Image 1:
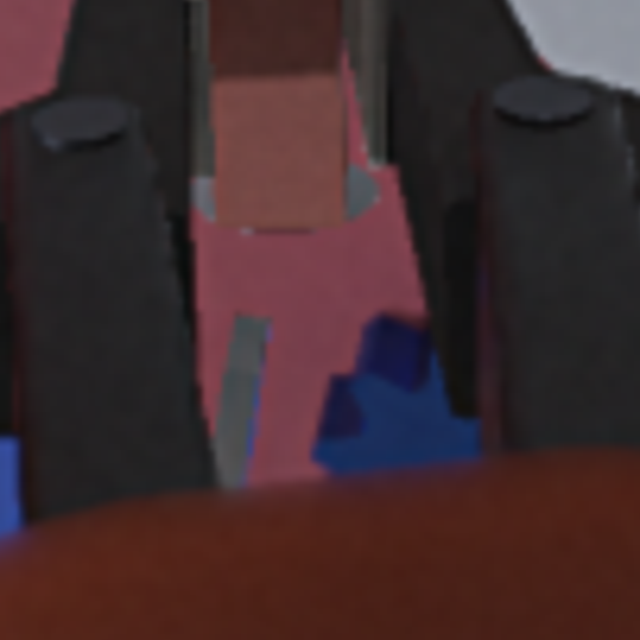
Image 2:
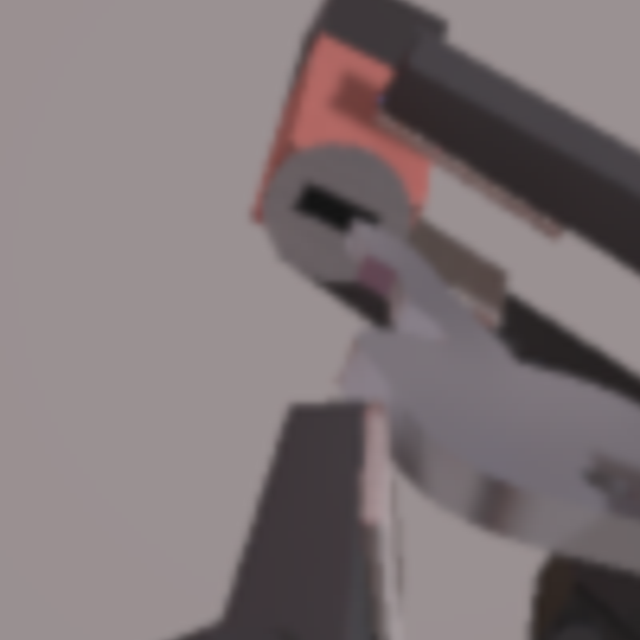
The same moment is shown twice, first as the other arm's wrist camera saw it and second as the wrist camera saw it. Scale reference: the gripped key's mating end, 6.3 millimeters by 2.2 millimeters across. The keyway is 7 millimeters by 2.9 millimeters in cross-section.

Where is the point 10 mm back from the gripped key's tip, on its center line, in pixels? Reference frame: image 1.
(229, 470)
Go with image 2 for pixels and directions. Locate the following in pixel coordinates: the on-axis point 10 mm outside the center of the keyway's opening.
(327, 259)
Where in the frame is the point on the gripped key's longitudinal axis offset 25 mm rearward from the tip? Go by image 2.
(469, 361)
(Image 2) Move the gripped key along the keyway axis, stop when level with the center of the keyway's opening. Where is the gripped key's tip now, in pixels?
(366, 199)
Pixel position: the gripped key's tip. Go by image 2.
(359, 236)
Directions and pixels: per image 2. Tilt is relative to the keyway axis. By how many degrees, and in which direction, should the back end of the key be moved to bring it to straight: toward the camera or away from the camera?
4°, away from the camera
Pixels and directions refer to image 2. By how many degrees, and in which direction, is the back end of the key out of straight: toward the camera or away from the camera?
4°, toward the camera
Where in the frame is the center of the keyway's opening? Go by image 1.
(284, 190)
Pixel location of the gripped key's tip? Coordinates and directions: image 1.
(253, 316)
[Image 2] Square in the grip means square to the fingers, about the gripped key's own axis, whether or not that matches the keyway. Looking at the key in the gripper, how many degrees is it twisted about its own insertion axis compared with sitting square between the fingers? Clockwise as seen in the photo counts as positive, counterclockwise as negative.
28°
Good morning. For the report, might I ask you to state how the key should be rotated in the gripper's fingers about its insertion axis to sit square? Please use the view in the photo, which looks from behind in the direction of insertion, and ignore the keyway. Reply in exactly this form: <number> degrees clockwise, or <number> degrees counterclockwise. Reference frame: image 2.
28 degrees counterclockwise
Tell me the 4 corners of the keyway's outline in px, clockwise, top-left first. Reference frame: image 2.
(306, 179), (383, 216), (367, 246), (291, 209)
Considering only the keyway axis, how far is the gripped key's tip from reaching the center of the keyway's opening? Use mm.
8.2 mm
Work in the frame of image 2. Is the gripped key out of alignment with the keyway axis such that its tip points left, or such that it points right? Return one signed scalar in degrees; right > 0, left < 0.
-21
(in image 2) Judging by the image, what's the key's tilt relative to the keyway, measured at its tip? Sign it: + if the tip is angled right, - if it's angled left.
-21°
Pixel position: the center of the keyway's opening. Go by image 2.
(337, 212)
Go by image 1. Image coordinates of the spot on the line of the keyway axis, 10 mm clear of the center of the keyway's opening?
(289, 330)
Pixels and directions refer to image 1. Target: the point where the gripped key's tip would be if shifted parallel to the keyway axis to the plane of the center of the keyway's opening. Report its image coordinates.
(248, 201)
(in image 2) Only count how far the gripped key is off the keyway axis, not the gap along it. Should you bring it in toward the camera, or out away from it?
Out away from it
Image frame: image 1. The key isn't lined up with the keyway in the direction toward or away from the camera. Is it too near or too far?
Too near
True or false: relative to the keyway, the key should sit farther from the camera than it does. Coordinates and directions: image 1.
True
